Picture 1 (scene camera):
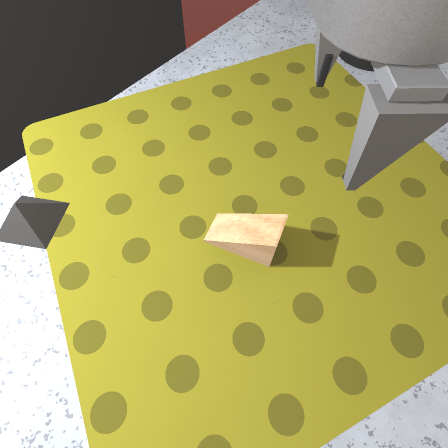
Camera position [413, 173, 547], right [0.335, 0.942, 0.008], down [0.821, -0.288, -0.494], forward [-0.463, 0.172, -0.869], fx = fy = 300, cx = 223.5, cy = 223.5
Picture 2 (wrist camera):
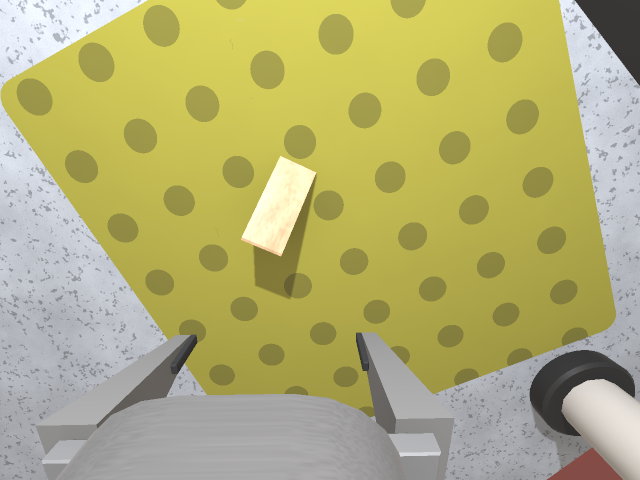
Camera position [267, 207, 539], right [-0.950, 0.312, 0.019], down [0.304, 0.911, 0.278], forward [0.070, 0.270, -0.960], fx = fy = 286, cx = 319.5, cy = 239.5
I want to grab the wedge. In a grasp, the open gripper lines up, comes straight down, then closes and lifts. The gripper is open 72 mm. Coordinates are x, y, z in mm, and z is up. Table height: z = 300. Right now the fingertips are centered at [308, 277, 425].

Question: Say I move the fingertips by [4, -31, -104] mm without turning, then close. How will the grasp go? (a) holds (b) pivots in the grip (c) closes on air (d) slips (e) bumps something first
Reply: a

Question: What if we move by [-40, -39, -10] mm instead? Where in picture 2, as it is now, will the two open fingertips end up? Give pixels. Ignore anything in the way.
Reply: [250, 225] and [412, 224]

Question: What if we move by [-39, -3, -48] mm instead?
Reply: [285, 267] and [404, 266]

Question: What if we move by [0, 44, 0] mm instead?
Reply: [235, 410] and [380, 407]

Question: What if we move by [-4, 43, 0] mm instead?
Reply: [242, 407] and [387, 405]
